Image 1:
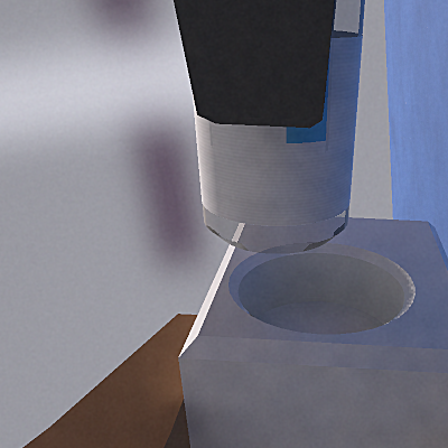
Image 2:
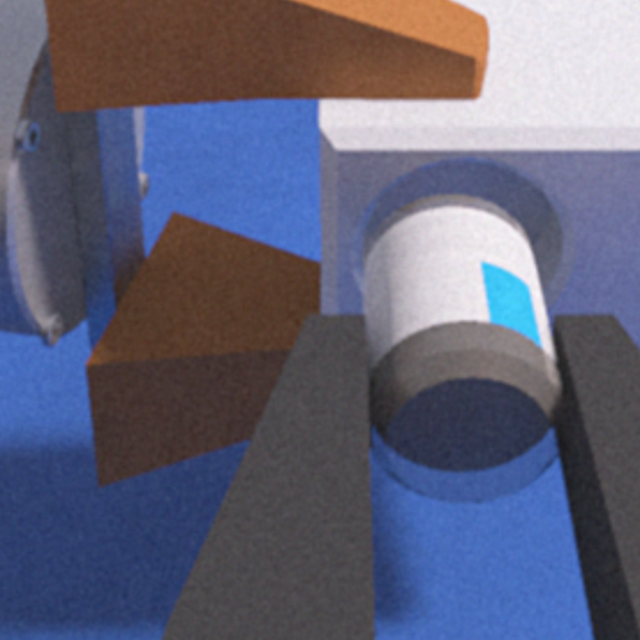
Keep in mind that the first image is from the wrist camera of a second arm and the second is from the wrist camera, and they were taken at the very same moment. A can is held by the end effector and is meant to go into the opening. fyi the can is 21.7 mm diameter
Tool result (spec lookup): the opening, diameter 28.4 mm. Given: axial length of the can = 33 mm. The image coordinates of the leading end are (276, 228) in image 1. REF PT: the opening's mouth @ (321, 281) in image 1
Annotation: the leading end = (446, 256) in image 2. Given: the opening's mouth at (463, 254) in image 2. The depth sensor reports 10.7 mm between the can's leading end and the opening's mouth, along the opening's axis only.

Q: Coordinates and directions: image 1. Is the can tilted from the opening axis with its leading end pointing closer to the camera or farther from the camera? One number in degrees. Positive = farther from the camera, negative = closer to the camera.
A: 0
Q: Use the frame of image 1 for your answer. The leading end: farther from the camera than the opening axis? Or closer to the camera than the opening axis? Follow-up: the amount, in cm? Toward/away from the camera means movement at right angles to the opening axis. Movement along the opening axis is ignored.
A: 0.30 cm closer
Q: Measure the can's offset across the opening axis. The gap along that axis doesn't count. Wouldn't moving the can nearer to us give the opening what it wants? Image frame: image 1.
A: No
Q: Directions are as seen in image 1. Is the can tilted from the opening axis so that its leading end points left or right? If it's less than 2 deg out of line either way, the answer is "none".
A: none
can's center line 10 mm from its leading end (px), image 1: (276, 163)
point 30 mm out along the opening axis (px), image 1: (331, 91)
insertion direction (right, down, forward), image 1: [-0.03, 0.85, 0.52]
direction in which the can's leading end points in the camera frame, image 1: [-0.03, 0.85, 0.52]
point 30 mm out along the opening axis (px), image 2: (485, 404)
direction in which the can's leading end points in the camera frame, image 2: [0.00, -0.43, 0.90]
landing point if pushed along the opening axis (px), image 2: (440, 210)
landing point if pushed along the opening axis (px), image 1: (276, 288)
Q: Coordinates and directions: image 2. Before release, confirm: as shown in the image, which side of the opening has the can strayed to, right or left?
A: Left
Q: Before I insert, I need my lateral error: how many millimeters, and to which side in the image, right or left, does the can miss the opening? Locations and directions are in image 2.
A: 2.3 mm, left
